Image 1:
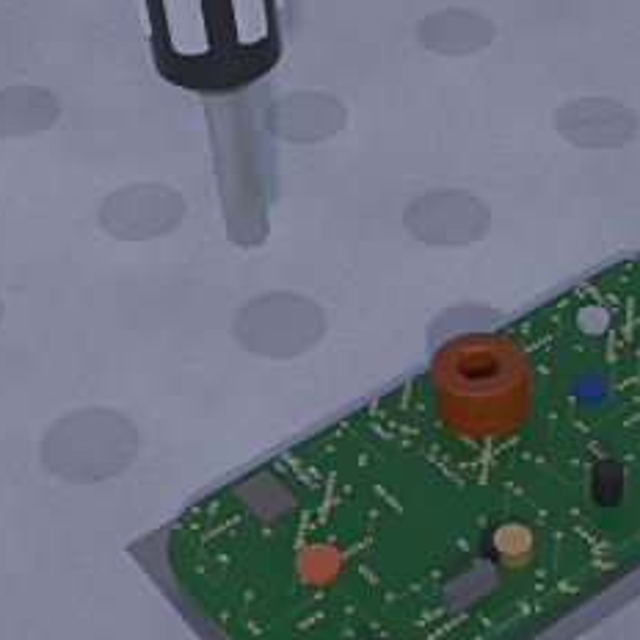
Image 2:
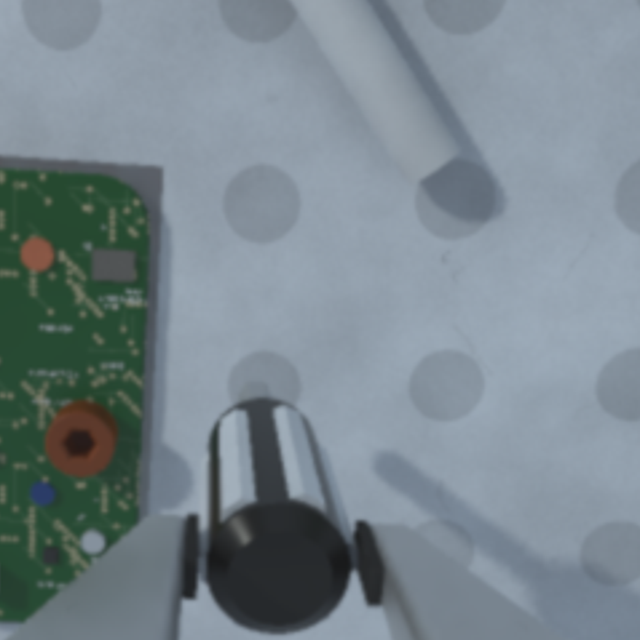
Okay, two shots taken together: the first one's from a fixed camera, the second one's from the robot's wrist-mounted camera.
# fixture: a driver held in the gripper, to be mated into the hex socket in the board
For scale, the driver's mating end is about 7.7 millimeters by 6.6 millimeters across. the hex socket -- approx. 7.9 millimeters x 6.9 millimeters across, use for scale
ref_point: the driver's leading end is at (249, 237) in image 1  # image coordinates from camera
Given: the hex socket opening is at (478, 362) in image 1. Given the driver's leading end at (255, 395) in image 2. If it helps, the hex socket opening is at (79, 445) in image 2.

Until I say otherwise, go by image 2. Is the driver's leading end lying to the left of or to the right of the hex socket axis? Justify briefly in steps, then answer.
Tip at (255, 395), hex socket at (79, 445)
Gap along the axis ≈ 13.5 mm
Pushed straight in, it lands at (252, 379)
Its miss has a component of 161.9 px to the right
Scale that way ≈ 4.24 px/mm
Offset = 161.9 / 4.24 = 38.2 mm
So: Right
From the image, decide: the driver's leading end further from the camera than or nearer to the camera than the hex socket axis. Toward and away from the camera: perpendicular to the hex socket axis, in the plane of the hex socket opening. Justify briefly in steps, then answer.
Image 2: tip at (255, 395), hex socket at (79, 445)
Image 1: tip at (249, 237), hex socket at (478, 362)
Let g be the gap along the axis, d the offset away from image 2's camera, and s the offset to the right in image 2
s ≈ 38.2 mm
In image 2 it looks -23.7 mm out along the axis: 0.35 g + 0.92 d - 0.2 s = -23.7
In image 1 it looks 23.8 mm out along the axis: 0.74 g + 0.36 d + 0.57 s = 23.8
Solving: g = 13.8 mm, d = -22.7 mm
So: Nearer
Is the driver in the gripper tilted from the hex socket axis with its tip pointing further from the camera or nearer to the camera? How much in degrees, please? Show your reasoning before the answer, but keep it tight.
Tip at (255, 395)
50 mm back along its center line: (265, 474)
If it were straight, that would be at (265, 474)
The difference has a component of 0.0 px nearer to the camera
At about 5.31 px/mm, that's 0.0 / 5.31 = 0.0 mm
Its back end leans asin(0.0 / 50) = 0° that way
So: 0°
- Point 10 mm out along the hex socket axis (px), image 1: (476, 318)
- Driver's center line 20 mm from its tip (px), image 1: (233, 141)
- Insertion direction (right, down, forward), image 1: [0.06, 0.68, 0.73]
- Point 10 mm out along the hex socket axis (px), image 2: (74, 459)
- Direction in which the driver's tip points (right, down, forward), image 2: [0.01, -0.34, 0.94]
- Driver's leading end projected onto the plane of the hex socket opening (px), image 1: (259, 296)
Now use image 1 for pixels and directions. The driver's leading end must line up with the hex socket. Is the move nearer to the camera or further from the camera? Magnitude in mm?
24.0 mm nearer
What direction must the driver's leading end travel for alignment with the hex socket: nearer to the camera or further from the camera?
Nearer
